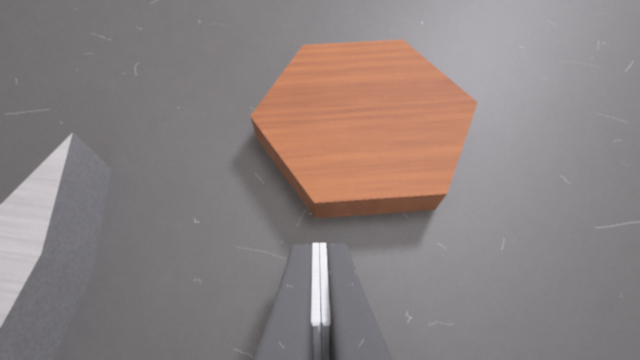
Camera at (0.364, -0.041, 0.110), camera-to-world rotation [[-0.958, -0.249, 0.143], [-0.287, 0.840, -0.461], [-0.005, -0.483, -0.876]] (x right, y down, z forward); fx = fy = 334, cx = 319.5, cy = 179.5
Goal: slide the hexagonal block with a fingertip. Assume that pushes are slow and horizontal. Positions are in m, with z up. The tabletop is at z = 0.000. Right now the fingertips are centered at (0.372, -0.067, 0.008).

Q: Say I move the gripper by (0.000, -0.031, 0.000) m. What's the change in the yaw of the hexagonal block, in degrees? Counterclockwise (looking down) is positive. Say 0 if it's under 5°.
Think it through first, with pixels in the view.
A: The push goes from (319, 262) to (346, 177).
In the view, it goes mostly up.
The center of mass is at (363, 120).
The push's line passes through the center of mass.
Pushing up, through the center of mass, slides it with almost no turn.
Answer: 0

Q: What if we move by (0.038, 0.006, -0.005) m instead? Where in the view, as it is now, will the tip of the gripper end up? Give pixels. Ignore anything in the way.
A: (203, 251)

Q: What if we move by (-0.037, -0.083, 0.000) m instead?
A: (466, 92)

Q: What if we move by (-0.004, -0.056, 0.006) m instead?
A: (372, 114)
